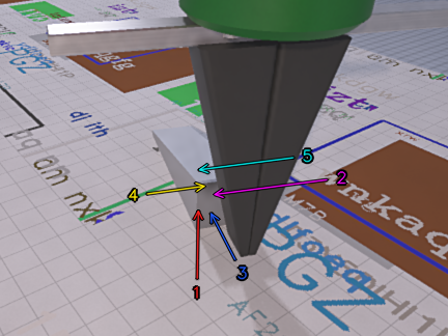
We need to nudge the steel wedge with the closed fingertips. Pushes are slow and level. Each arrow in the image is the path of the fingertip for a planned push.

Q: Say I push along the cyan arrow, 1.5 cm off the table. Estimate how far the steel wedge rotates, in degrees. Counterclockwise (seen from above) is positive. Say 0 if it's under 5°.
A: -14
